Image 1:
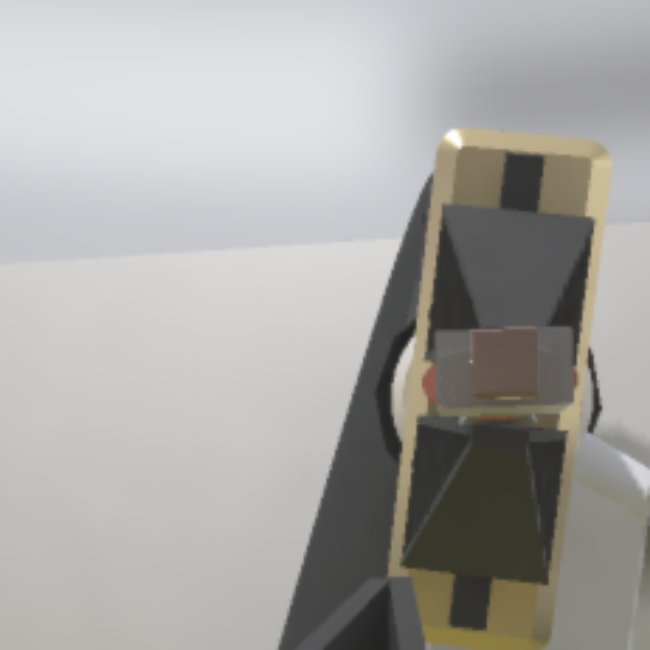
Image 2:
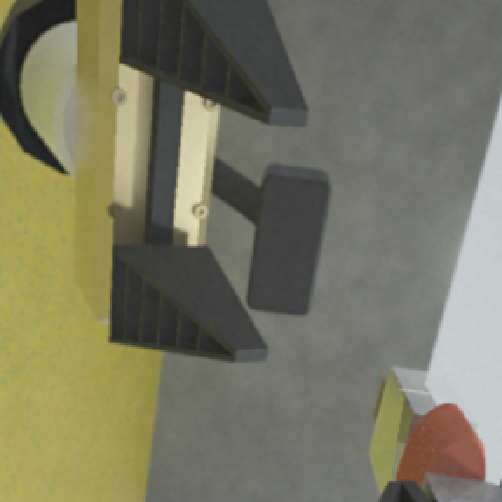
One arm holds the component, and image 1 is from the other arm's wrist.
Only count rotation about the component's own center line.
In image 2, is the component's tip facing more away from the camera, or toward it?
Away
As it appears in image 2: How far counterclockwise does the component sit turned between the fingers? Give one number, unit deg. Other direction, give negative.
-8
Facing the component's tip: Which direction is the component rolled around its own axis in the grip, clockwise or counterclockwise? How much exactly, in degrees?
Counterclockwise, 8°
